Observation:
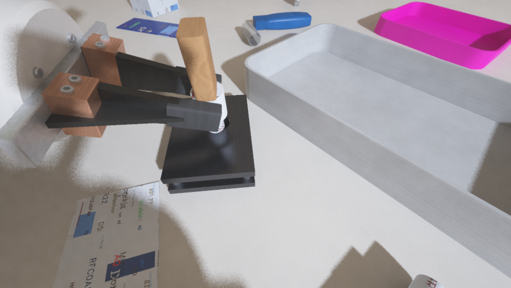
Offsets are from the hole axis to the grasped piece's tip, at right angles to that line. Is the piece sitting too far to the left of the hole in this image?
Yes
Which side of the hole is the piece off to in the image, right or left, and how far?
Left, 3.8 mm
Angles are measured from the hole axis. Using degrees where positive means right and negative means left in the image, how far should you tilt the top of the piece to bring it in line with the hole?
2°
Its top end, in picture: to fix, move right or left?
right
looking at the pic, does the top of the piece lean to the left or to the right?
left
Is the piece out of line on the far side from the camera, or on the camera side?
On the camera side, 4.7 mm.
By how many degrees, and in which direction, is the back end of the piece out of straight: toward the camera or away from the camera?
3°, toward the camera
